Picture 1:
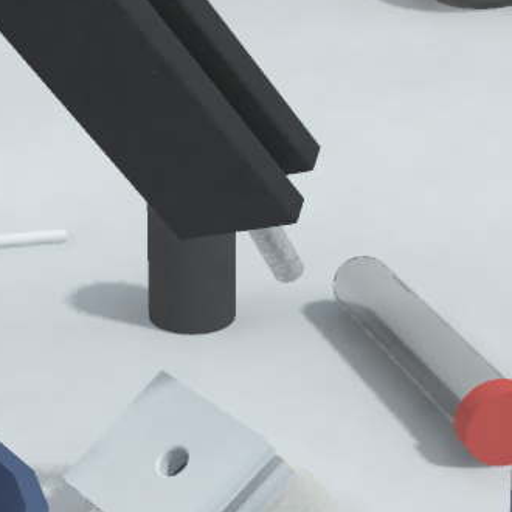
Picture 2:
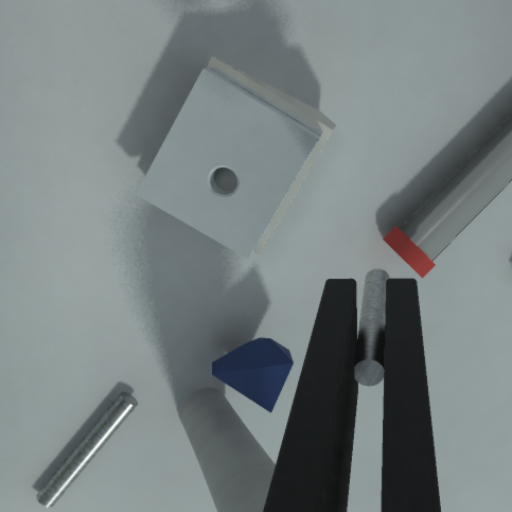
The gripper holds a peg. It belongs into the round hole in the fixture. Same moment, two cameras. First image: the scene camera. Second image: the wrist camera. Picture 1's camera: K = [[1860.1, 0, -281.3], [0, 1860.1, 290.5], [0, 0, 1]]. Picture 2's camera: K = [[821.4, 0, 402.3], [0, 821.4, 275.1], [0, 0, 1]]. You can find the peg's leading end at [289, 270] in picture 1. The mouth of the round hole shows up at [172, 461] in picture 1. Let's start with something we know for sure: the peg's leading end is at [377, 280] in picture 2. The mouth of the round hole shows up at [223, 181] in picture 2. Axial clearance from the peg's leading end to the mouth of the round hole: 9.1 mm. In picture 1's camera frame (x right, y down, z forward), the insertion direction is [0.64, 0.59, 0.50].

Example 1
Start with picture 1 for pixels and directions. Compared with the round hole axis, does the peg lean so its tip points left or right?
Left

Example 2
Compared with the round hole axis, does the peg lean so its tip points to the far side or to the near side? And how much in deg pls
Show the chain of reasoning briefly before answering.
If it were straight, the peg would be seen about 49° from end-on
It's seen about 42° from end-on
Its tail end leans 49 - 42 = 7° to the near side, so its tip points to the far side
Answer: 7° to the far side

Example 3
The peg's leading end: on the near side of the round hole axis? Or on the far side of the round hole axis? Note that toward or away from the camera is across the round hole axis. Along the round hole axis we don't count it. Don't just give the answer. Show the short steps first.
Picture 1: tip at [289, 270], round hole at [172, 461]
Picture 2: tip at [377, 280], round hole at [223, 181]
Let g be the gap along the axis, d the offset away from picture 1's camera, and s the offset to the right in picture 1
s ≈ 36.2 mm
In picture 1 it looks 10.3 mm out along the axis: 0.73 g + 0.68 d - 0.05 s = 10.3
In picture 2 it looks -10.4 mm out along the axis: 0.26 g - 0.96 d - 0.14 s = -10.4
Solving: g = 9.1 mm, d = 8.0 mm
Answer: Far side

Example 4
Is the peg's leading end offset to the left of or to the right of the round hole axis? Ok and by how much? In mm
36.2 mm right
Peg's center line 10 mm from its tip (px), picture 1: [268, 236]
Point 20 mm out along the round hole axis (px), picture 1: [110, 396]
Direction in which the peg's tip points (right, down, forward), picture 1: [0.53, 0.57, 0.62]
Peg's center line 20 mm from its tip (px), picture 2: [373, 328]
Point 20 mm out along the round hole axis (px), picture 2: [201, 199]
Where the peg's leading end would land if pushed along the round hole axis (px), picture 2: [378, 268]
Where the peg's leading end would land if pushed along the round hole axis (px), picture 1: [314, 301]
